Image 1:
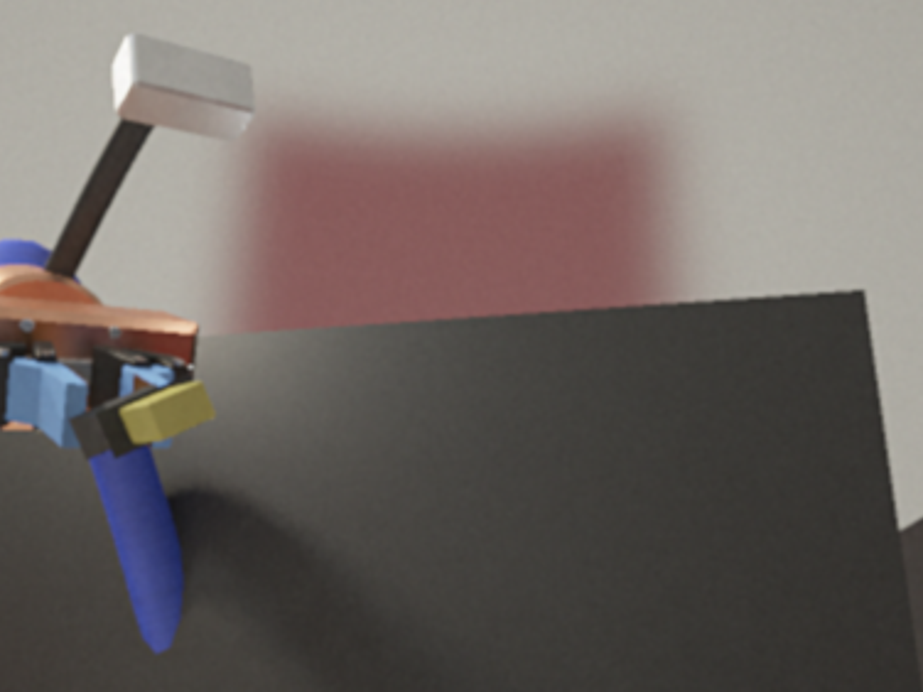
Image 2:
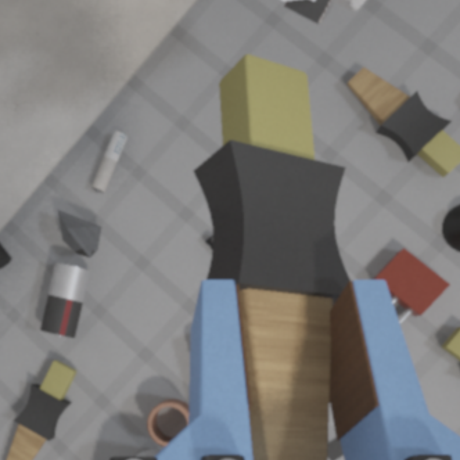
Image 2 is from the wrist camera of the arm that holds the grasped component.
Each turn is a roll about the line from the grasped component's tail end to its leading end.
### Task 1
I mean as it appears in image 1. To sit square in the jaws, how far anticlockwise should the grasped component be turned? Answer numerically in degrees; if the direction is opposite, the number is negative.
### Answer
-24

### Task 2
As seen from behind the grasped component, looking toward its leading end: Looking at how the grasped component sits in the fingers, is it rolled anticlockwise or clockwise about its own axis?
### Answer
Clockwise

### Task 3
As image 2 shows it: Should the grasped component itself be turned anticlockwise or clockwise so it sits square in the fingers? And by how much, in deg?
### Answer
Anticlockwise, 24°
